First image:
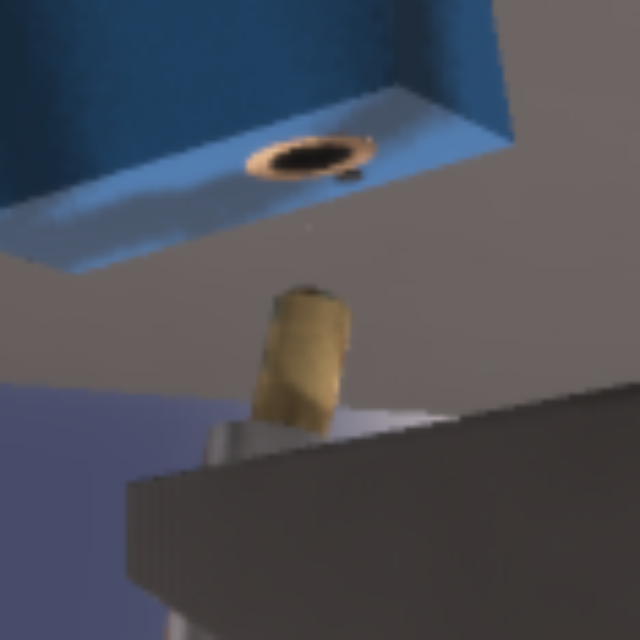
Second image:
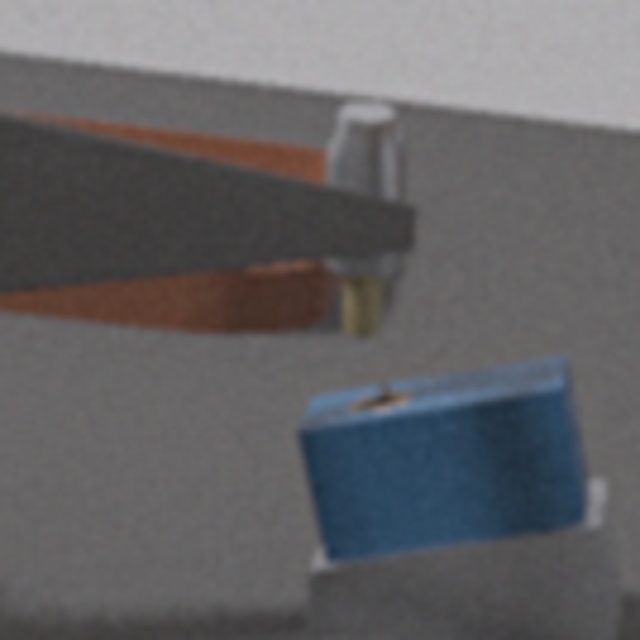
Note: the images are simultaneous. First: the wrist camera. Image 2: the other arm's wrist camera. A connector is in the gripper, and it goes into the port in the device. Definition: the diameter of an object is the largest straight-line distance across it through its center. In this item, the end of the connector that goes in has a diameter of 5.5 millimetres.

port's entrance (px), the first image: [310, 157]
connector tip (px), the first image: [315, 297]
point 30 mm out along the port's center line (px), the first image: [371, 573]
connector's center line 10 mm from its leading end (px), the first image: [287, 433]
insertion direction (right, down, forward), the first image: [-0.12, -0.96, 0.26]
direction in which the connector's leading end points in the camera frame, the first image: [0.21, -0.92, 0.32]
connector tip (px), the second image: [362, 333]
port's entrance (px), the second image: [381, 402]
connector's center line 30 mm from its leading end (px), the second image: [367, 130]
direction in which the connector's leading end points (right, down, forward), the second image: [-0.07, 0.82, 0.56]
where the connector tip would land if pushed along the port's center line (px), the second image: [377, 407]
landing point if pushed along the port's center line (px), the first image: [294, 148]
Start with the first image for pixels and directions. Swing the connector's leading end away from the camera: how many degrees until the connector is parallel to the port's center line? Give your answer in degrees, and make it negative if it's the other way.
-6
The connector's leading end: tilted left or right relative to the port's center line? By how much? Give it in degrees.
right, 19 degrees
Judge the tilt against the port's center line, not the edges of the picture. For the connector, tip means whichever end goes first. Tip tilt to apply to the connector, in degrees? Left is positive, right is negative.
+19°
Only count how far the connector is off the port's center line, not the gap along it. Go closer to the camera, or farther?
Farther.
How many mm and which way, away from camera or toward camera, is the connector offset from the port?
2.6 mm toward the camera.
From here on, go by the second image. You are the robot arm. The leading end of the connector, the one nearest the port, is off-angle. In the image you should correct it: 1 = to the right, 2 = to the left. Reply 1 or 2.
1
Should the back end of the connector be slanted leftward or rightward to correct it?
It should be slanted leftward.
